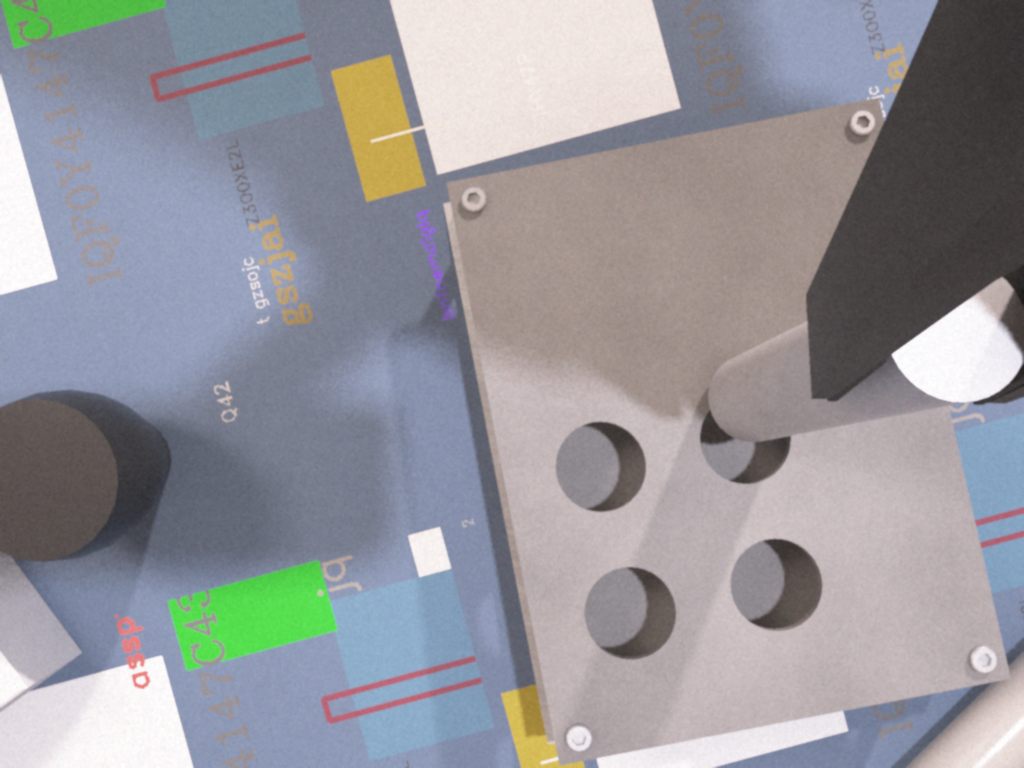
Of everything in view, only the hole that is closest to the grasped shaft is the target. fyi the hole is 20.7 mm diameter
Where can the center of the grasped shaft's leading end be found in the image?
(751,398)
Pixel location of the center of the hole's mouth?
(745,438)
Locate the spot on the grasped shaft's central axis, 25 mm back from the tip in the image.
(791,384)
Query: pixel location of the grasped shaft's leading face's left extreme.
(708,397)
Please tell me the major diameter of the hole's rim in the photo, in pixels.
91 px
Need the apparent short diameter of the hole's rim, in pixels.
89 px
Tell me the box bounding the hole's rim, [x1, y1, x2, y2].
[700, 393, 790, 483]
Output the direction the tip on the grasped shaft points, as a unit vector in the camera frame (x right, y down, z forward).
[-0.07, 0.12, 0.99]
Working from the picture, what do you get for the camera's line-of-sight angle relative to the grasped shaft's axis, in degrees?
19°
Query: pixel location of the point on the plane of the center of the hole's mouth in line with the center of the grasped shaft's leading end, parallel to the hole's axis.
(748,398)
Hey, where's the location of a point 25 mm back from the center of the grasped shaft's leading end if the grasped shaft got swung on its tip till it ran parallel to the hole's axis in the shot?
(780,390)
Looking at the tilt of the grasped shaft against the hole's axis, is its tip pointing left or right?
left
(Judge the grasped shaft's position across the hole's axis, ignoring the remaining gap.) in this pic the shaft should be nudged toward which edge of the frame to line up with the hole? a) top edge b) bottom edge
b
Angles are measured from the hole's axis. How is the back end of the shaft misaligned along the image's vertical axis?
Tilted up
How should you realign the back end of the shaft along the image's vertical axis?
Tilt it down
